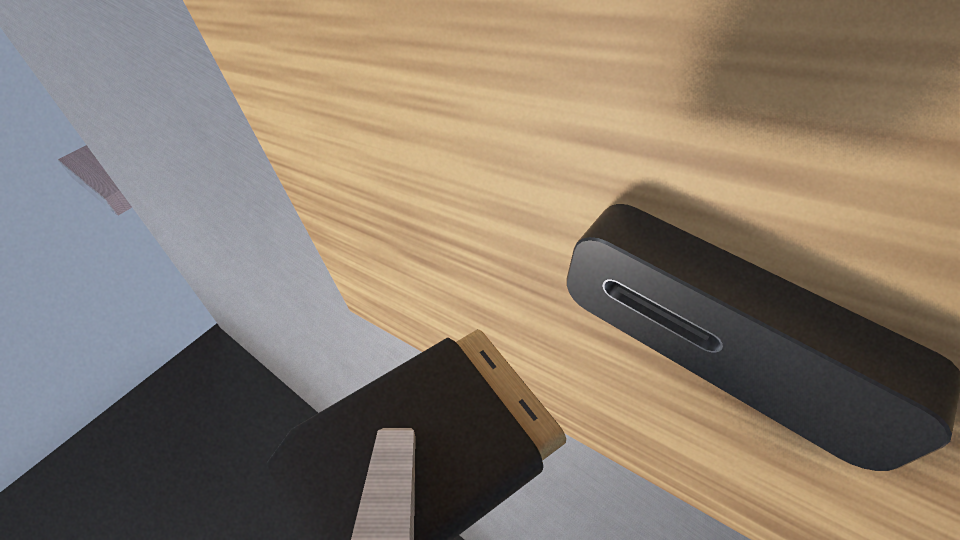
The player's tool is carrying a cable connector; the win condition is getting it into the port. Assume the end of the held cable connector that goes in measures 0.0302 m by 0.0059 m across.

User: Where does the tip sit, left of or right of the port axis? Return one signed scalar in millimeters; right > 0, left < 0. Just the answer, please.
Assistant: -16.4
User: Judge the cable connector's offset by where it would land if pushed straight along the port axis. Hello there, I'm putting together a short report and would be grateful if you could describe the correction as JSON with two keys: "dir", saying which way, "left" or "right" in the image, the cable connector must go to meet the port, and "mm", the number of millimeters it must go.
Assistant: {"dir": "right", "mm": 16.4}
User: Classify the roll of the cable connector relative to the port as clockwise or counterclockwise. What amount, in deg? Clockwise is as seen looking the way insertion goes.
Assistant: 1 degree counterclockwise
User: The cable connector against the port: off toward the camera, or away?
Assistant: toward the camera
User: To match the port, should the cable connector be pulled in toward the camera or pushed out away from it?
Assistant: Pushed out
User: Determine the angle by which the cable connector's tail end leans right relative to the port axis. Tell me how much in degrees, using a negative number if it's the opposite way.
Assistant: -18
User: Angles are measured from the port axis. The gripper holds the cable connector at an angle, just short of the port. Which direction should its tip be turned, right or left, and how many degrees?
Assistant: Left, 18 degrees
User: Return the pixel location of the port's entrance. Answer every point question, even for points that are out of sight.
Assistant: x=659, y=314
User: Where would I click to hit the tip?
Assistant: x=518, y=382
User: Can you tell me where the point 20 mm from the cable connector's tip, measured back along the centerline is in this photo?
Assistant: x=436, y=437
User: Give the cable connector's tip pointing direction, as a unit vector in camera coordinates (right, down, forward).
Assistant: [0.82, -0.45, 0.36]
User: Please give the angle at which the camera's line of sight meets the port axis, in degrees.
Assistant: 52
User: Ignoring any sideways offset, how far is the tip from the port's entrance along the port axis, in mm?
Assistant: 39.4 mm
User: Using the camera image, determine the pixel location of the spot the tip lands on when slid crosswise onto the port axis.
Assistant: x=577, y=441
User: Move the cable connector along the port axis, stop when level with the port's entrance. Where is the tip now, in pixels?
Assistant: x=610, y=264
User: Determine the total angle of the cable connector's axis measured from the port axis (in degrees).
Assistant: 18
